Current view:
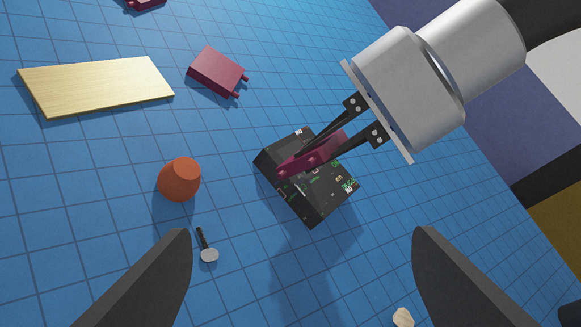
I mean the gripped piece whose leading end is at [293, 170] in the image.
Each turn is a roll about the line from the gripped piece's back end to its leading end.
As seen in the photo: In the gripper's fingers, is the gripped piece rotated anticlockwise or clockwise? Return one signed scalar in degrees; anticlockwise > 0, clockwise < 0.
-6
